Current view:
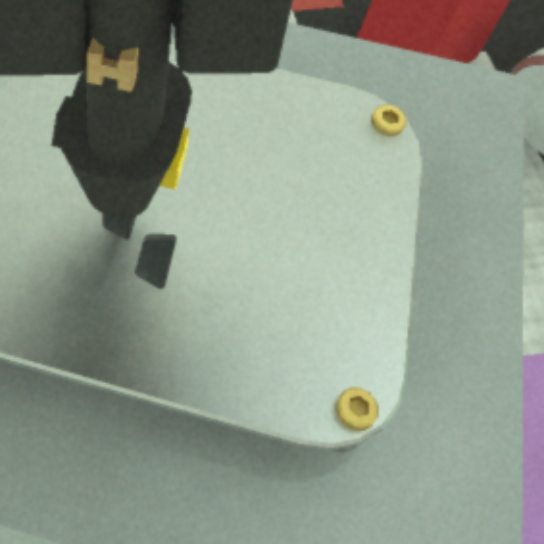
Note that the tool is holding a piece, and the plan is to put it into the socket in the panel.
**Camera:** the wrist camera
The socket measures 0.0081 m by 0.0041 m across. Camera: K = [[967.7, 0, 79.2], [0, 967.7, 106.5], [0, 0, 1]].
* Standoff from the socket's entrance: 3 mm

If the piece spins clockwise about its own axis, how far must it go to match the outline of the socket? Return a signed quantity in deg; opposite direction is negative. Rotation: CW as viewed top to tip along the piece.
0
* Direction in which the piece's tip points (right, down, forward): [0.01, 0.61, 0.79]
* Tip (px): [122, 212]
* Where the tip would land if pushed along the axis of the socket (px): [120, 226]

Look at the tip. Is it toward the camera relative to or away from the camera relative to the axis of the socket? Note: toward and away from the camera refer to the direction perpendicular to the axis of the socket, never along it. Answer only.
Away

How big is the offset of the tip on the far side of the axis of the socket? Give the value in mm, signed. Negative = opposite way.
+4
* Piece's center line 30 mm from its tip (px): [128, 57]
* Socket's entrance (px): [155, 258]

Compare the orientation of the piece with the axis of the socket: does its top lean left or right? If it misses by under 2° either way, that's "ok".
Left
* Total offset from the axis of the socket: 6 mm
